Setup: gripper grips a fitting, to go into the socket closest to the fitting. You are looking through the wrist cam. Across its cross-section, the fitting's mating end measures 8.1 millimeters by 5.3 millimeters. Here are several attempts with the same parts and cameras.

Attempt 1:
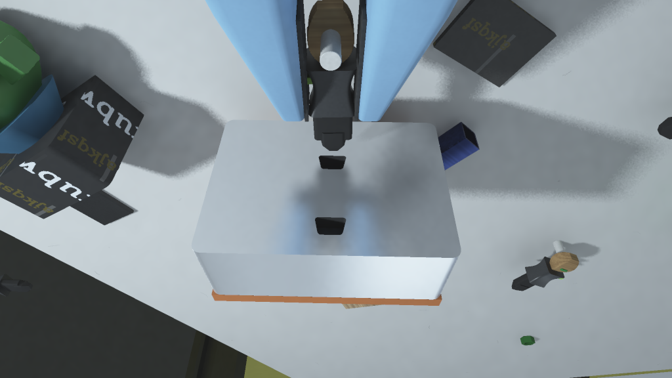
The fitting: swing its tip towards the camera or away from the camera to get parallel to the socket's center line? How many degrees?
away, 1.2 deg
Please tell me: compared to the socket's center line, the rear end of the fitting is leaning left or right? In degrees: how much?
left, 1.2 deg
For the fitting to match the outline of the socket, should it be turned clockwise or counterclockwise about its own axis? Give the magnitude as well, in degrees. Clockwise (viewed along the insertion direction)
clockwise, 1.4 deg
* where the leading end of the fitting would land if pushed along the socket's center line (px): (333, 155)
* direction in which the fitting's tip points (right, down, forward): [0.02, 0.65, 0.76]

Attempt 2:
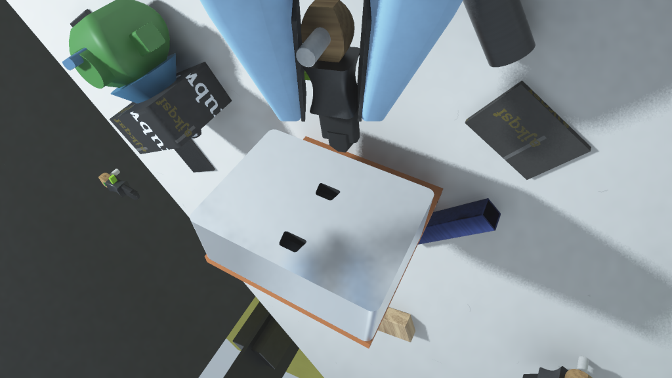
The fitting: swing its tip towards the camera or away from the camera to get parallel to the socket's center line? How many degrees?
away, 3.6 deg
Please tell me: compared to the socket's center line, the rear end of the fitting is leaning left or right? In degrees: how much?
left, 6.6 deg
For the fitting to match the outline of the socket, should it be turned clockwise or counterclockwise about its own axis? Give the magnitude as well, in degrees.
clockwise, 7.0 deg
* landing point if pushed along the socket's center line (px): (341, 198)
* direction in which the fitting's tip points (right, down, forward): [0.11, 0.68, 0.73]

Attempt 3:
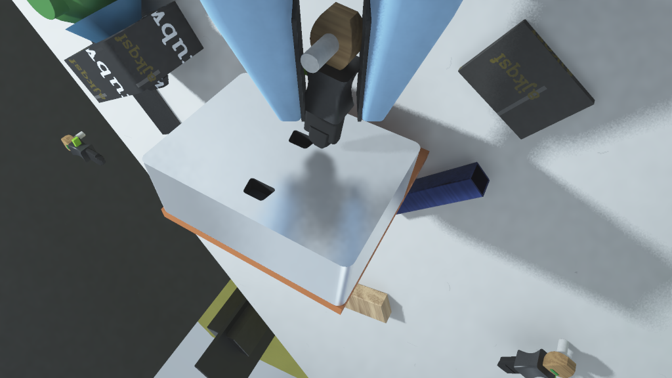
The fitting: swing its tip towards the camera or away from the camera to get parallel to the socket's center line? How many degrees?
towards, 2.5 deg
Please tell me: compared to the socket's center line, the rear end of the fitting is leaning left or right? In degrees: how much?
right, 4.2 deg
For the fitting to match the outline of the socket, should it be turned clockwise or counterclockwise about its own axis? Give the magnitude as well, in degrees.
counterclockwise, 0.4 deg
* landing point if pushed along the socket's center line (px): (319, 149)
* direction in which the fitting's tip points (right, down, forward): [-0.14, 0.58, 0.80]
